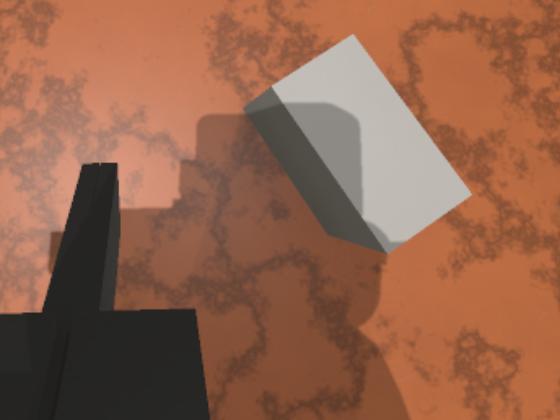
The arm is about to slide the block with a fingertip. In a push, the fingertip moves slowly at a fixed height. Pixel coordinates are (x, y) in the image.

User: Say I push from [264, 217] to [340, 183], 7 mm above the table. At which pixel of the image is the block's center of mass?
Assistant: [339, 144]

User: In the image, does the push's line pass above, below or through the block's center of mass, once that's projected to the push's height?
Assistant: Below it

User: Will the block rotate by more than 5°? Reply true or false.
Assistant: true
